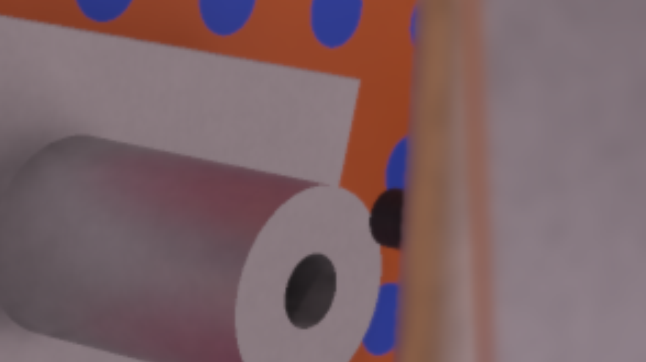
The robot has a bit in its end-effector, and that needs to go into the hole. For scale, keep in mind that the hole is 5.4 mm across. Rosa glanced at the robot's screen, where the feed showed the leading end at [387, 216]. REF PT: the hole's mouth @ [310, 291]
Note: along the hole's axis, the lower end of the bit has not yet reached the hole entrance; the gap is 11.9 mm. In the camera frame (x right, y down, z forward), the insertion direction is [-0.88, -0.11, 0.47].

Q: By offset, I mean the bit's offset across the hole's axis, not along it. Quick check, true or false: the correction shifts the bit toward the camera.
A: False

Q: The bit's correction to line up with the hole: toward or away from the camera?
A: Away

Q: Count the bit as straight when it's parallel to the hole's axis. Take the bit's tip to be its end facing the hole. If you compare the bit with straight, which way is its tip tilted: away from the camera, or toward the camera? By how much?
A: Away from the camera, 8.3 degrees

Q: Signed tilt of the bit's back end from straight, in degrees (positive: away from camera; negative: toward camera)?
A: -8.3°

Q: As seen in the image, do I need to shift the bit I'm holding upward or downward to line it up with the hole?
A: downward

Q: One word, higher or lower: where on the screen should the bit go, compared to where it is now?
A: lower
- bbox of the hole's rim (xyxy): [284, 253, 336, 328]
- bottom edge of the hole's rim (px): [301, 328]
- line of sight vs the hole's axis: 50.7°
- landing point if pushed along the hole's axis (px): [250, 187]
